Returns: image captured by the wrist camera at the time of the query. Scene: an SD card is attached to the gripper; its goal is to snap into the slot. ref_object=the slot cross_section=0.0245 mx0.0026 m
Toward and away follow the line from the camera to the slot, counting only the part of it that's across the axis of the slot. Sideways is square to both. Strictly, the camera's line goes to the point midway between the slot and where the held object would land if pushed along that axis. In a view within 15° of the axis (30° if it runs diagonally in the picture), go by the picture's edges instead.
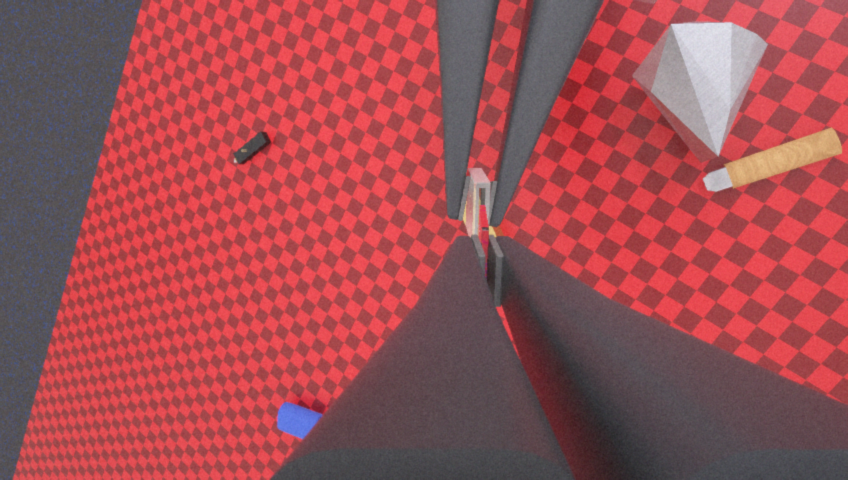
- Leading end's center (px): [481, 237]
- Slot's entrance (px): [481, 216]
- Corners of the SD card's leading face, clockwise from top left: [479, 204], [485, 205], [482, 269], [477, 268]
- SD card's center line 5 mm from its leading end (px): [481, 241]
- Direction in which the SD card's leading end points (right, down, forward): [0.09, -0.28, 0.96]
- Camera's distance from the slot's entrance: 20.9 cm
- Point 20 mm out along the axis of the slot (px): [486, 230]
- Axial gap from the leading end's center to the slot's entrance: 29.1 mm
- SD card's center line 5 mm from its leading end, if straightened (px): [482, 241]
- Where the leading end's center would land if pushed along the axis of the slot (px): [474, 217]
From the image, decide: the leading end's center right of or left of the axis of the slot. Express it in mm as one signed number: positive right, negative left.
-2.8
